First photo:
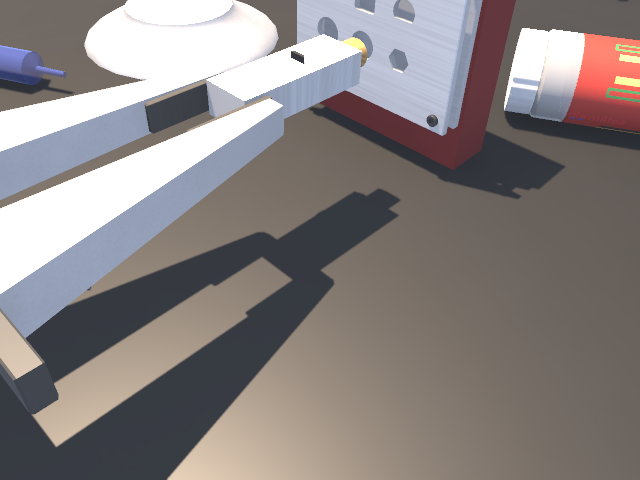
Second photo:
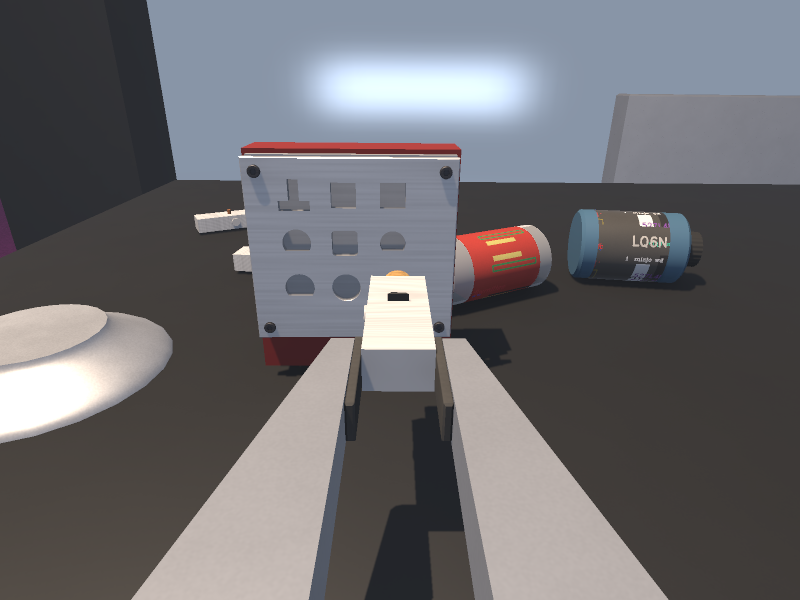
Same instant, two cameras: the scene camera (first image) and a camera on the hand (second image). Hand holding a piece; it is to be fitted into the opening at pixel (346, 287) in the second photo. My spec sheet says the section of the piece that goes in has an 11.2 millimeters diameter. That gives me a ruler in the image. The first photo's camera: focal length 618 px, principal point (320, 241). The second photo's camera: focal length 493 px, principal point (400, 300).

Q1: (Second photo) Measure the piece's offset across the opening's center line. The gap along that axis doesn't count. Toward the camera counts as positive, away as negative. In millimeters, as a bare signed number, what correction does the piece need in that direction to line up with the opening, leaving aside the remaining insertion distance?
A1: -15.6
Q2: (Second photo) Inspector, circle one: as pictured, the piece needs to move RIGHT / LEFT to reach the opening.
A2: Left
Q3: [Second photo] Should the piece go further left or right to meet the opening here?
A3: left
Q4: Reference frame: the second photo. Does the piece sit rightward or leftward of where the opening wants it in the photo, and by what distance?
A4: Rightward, 20.5 mm
